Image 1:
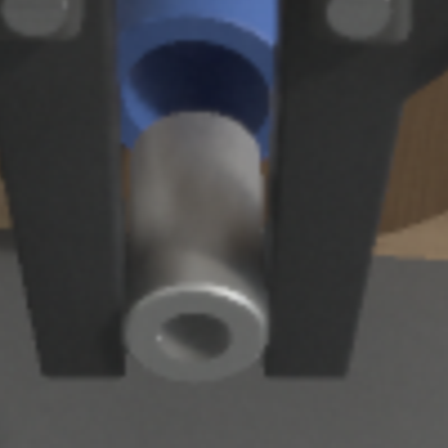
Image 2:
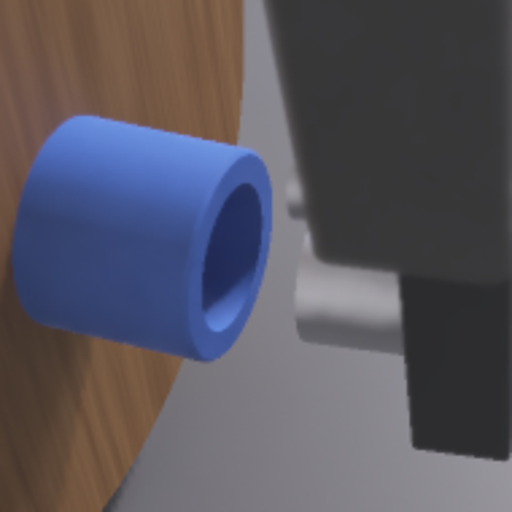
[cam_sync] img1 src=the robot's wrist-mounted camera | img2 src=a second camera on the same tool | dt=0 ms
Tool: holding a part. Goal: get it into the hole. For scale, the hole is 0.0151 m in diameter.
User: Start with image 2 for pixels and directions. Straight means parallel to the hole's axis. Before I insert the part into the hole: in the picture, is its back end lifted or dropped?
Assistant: Lifted
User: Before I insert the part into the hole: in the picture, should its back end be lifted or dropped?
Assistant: Dropped
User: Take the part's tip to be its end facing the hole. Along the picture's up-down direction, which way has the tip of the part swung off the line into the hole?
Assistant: Downward
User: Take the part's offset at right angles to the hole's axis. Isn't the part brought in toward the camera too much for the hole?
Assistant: No
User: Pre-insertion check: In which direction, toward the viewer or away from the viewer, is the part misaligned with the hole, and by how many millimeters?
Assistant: Away from the viewer, 1.4 mm
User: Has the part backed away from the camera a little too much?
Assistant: Yes
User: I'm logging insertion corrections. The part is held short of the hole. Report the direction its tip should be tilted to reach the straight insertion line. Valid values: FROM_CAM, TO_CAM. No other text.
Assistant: FROM_CAM
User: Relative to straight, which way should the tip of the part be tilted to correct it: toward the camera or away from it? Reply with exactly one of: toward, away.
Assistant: away
